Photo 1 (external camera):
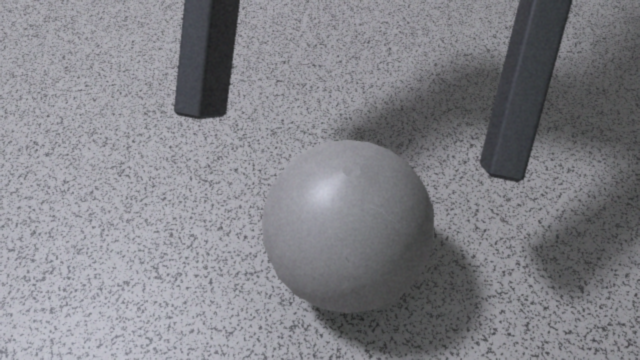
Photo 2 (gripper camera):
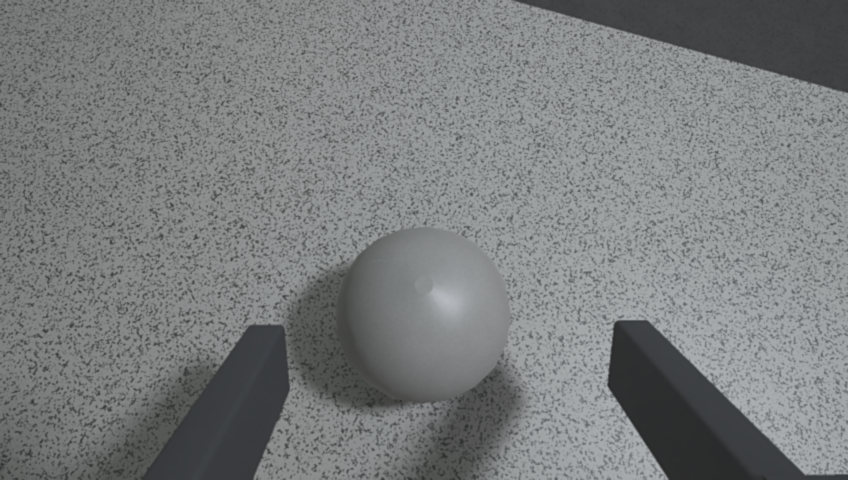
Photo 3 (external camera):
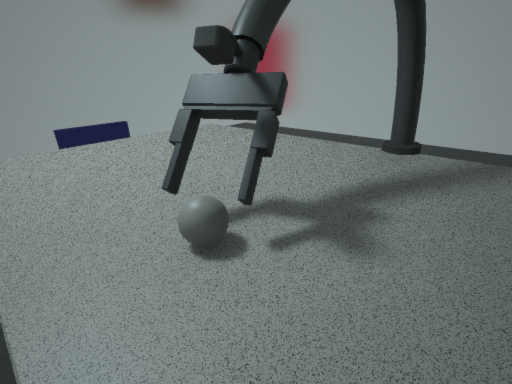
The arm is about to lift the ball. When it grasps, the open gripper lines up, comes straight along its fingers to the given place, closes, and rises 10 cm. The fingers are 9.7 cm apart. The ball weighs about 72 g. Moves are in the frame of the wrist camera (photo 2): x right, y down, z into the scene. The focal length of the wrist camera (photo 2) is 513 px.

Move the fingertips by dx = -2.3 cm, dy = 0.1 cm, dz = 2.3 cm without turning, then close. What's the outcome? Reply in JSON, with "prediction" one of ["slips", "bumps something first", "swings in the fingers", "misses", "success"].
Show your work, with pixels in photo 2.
Open fingertips: (240, 344) and (520, 340)
Their height above the table: 3.0 cm
Way in: clear.
The fingers overlap it by 2.4 cm from their tips.
Width at the pads: 5.8 cm
Once gripped, the pads press on it about 15° from head-on.
Weight: about 72 g
Center of mass: (423, 313)
The pads can hold that.
Answer: {"prediction": "success"}

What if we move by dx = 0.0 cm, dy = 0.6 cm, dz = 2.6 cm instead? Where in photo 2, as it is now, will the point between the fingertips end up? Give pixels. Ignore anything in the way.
(445, 355)

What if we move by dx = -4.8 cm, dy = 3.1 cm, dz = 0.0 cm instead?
(290, 457)

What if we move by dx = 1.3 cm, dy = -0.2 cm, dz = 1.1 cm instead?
(489, 343)

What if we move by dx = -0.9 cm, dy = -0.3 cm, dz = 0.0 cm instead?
(420, 344)
